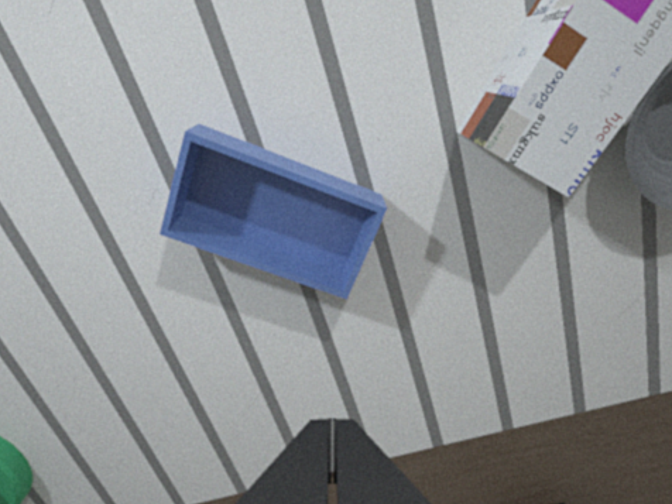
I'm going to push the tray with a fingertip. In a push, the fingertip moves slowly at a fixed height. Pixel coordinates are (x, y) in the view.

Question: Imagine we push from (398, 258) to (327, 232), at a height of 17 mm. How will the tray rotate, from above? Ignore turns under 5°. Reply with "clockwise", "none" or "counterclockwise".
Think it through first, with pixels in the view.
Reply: In the view, it goes mostly left.
The center of mass is at (275, 211).
The push's line passes through the center of mass.
Pushing left, through the center of mass, slides it with almost no turn.
Answer: none
